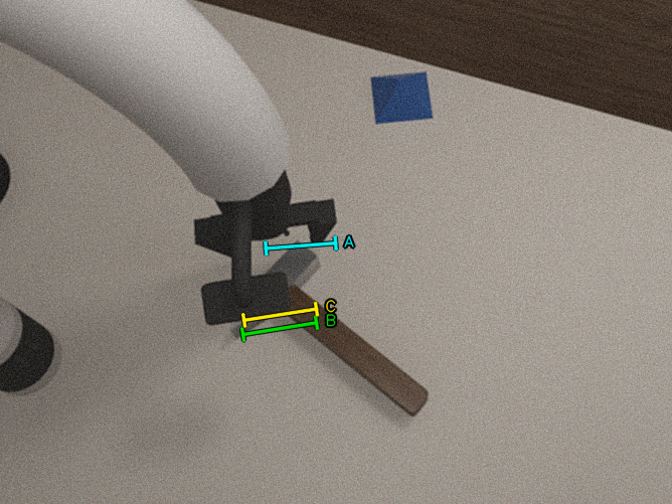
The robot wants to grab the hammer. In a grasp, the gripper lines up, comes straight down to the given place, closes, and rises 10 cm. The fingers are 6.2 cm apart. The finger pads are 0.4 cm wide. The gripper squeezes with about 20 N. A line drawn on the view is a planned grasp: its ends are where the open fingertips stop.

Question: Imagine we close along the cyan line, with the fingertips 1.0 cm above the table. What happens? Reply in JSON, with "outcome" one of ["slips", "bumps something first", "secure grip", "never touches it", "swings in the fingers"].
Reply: {"outcome": "slips"}
